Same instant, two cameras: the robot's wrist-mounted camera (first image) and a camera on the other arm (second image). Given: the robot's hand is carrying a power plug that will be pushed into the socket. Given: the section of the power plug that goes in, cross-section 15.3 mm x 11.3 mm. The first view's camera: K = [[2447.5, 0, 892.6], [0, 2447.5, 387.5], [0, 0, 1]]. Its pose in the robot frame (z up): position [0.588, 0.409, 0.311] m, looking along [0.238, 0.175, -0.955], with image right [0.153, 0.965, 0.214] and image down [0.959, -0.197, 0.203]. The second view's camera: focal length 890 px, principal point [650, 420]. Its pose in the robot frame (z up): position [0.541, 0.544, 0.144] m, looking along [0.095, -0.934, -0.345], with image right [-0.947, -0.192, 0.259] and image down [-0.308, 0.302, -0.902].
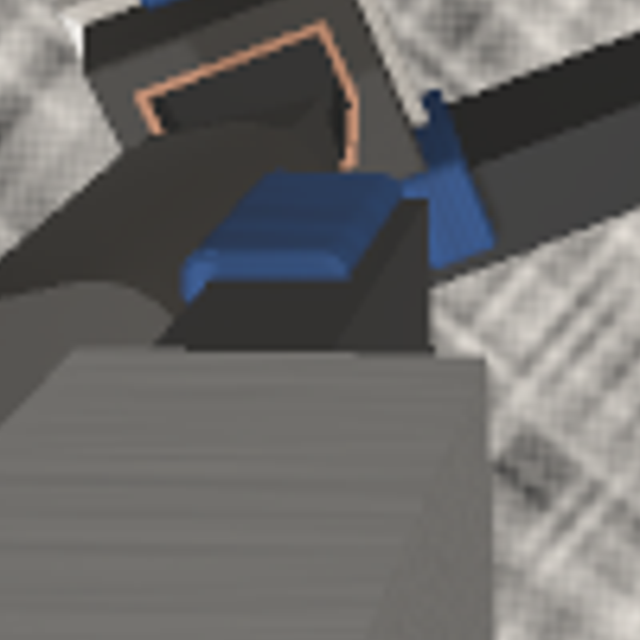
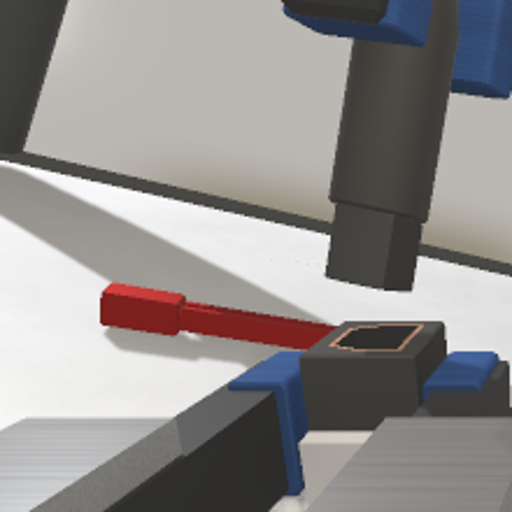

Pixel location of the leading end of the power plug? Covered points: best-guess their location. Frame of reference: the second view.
[367, 285]
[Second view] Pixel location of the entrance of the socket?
[376, 337]
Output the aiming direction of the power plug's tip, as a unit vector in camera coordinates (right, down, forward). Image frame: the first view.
[-0.01, -0.33, 0.94]
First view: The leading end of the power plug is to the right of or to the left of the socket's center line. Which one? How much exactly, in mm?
1.4 mm left
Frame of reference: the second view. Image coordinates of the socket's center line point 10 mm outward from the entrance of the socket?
[370, 282]
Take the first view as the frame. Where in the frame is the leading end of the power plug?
[255, 179]
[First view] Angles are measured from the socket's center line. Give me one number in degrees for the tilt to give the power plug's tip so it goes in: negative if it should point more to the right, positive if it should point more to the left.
+15°
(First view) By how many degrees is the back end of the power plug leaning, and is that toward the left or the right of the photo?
15°, toward the left.
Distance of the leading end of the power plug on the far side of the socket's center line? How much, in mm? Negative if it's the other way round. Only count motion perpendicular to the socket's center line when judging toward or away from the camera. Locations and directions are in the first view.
1.4
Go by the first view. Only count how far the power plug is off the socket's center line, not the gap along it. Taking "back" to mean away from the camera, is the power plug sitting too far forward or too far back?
too far back
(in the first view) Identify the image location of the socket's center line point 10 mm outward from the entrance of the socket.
[269, 164]
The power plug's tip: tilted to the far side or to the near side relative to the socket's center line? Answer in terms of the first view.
far side
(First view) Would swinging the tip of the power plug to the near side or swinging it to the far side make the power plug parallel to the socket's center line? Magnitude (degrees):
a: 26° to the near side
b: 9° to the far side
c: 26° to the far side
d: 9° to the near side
d
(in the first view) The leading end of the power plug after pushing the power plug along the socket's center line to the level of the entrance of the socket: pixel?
[248, 142]
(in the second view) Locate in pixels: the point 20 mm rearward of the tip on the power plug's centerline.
[385, 173]
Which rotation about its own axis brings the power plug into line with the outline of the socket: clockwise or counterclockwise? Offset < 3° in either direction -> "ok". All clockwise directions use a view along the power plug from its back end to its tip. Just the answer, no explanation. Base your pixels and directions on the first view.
counterclockwise
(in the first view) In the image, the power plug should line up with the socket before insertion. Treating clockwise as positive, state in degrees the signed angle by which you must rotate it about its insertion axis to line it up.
-5°
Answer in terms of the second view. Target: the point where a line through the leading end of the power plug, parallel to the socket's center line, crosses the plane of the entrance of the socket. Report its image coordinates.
[373, 334]
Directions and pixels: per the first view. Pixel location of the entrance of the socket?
[261, 124]
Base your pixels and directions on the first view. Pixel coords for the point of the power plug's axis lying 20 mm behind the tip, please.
[195, 244]
